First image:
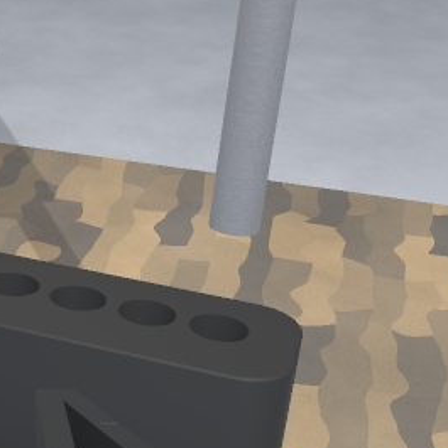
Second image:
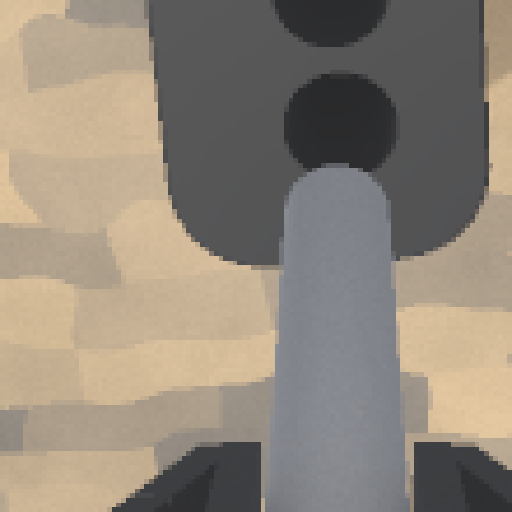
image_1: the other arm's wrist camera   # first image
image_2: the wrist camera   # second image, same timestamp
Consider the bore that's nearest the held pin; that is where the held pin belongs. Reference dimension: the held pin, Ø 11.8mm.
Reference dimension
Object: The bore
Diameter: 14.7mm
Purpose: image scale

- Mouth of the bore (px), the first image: x=218, y=327
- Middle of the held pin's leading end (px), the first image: x=233, y=226
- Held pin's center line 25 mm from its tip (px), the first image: x=249, y=124
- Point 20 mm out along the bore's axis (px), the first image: x=230, y=253
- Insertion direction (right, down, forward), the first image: [-0.05, 0.92, 0.39]
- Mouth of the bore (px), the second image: x=340, y=126
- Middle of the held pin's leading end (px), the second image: x=336, y=213
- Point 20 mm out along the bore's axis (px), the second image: x=341, y=188
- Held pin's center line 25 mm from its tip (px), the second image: x=336, y=315
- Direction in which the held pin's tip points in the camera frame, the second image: [0.00, -0.40, 0.91]
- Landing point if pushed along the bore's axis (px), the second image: x=336, y=127
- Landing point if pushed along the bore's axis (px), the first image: x=218, y=328
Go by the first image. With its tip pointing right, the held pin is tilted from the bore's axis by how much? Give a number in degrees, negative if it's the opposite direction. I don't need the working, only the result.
0
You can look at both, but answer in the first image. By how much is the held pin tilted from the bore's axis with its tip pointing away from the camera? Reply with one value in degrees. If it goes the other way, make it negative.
0
